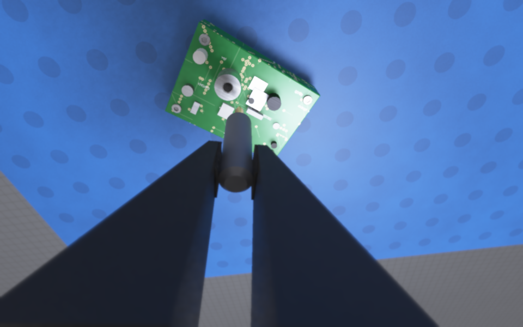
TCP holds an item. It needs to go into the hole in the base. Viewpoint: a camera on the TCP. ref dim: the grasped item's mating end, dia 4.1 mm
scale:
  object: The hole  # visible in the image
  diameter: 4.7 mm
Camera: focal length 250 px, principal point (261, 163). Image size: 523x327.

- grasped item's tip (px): (239, 106)
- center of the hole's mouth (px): (227, 87)
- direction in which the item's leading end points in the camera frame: [-0.05, -0.60, 0.80]
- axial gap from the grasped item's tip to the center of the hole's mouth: 7 mm
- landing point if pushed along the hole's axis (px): (240, 101)

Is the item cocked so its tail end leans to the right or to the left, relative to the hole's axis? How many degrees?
2° right

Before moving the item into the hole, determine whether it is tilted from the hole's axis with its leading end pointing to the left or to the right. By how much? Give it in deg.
2° left

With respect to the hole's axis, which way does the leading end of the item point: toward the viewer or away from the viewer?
toward

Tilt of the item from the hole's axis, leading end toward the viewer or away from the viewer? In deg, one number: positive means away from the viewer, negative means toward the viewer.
-3

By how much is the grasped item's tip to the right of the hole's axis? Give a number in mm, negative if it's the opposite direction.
+7

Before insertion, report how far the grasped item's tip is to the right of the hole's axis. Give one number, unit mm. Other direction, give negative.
+7

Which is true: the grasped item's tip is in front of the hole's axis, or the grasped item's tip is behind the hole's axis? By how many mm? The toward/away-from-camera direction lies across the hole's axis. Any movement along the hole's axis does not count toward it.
6 mm behind
